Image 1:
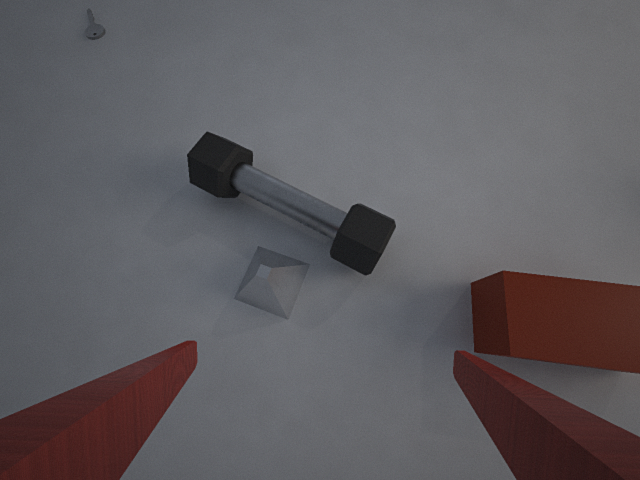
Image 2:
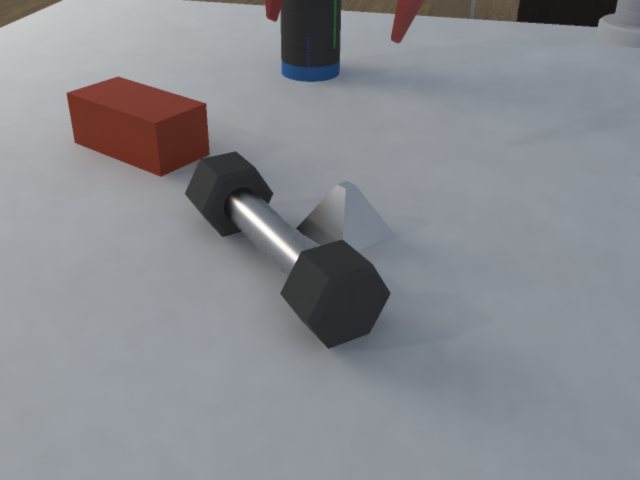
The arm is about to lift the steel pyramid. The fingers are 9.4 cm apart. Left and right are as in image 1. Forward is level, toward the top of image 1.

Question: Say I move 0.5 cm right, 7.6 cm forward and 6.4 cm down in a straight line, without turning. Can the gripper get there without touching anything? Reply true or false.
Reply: true
